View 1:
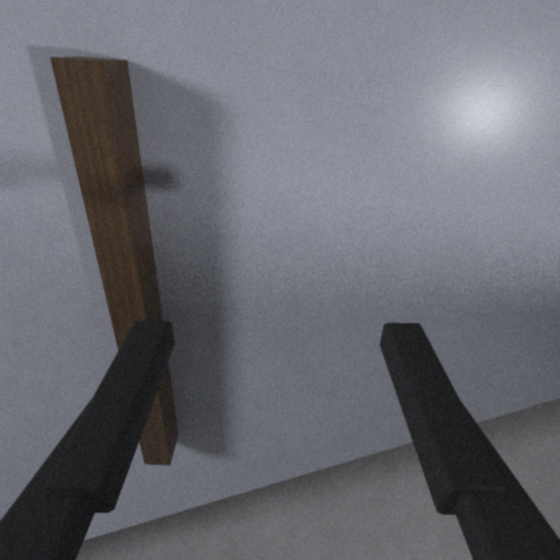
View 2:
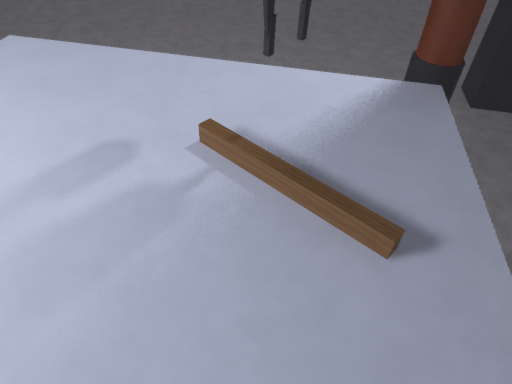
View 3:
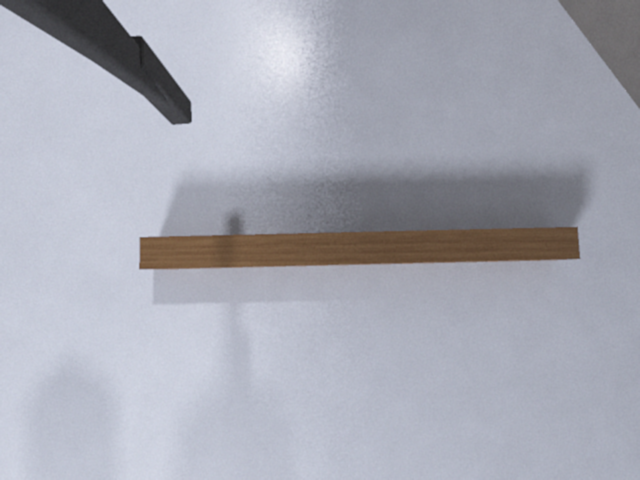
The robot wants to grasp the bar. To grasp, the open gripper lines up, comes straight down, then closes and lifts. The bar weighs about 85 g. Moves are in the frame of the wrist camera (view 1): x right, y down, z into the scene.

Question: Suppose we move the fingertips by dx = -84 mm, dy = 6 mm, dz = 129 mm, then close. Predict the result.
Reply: It's held firmly, and lifts cleanly.

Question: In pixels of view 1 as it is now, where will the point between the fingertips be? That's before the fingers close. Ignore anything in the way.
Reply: [143, 312]
